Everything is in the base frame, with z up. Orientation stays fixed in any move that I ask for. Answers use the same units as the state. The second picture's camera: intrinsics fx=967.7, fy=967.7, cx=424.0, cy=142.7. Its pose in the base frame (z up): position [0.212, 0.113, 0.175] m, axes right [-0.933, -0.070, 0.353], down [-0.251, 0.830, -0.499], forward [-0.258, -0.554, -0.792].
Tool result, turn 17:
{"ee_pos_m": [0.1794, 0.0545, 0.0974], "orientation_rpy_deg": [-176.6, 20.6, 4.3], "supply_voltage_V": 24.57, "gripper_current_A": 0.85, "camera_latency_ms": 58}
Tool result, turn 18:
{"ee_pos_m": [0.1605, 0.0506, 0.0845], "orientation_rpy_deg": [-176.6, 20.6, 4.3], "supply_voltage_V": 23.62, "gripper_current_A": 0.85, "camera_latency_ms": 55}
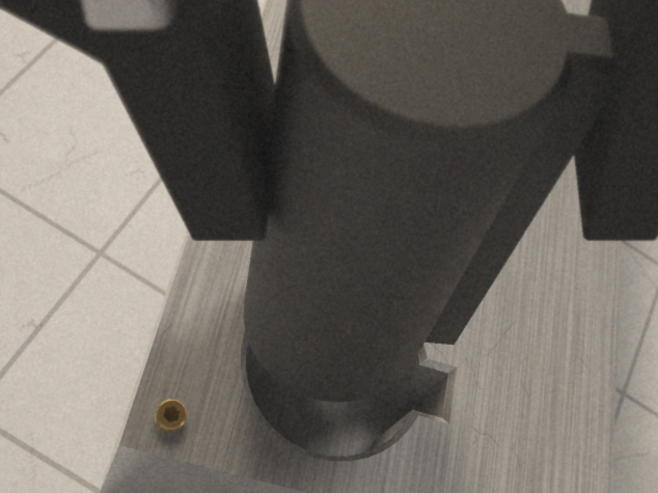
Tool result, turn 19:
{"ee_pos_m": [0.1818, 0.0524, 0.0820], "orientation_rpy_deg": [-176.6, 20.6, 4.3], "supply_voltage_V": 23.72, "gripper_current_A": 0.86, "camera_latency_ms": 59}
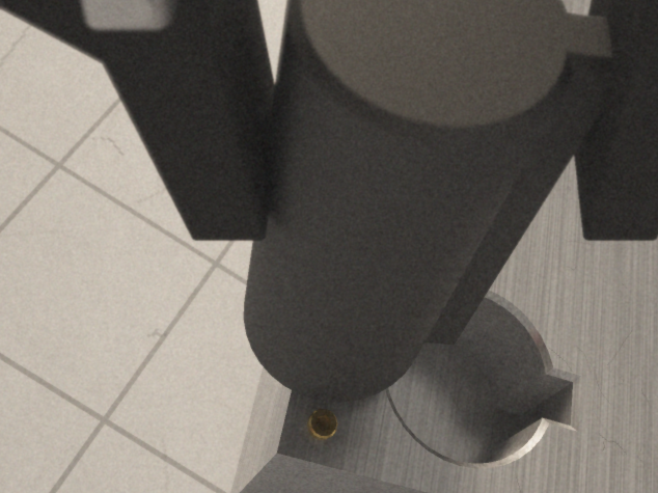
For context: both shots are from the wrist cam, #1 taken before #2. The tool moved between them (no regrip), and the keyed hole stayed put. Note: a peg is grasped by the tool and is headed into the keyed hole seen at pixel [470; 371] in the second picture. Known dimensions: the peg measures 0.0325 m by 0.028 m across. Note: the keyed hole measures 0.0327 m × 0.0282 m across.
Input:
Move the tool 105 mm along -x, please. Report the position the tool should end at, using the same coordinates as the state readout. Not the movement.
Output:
[0.0768, 0.0524, 0.0820]
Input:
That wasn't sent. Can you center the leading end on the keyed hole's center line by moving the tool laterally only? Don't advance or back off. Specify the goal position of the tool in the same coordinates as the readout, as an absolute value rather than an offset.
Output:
[0.1581, 0.0560, 0.0820]
